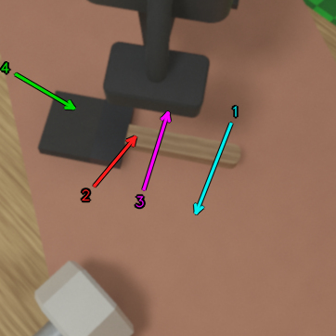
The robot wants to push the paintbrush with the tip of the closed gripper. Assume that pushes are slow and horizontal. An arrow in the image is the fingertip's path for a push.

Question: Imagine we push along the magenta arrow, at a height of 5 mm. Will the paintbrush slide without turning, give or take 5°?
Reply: No
